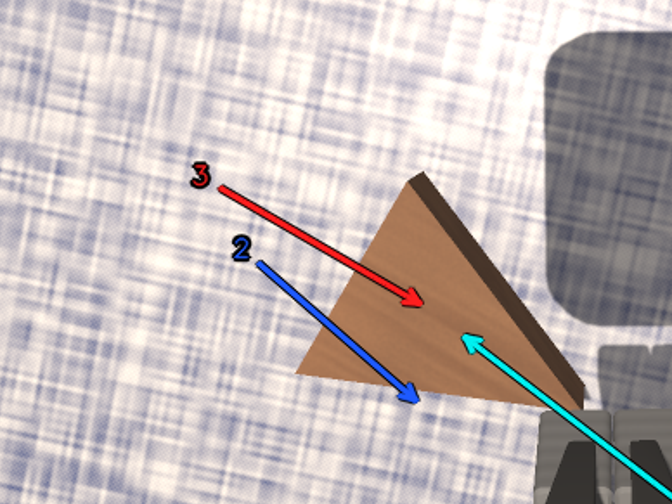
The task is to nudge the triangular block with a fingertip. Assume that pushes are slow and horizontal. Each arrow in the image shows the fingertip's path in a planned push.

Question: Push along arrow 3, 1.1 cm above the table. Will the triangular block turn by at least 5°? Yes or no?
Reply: No

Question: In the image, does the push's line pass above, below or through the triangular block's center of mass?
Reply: Through it

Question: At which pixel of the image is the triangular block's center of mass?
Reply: (436, 312)

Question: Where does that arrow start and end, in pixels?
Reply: From (221, 188) to (419, 303)
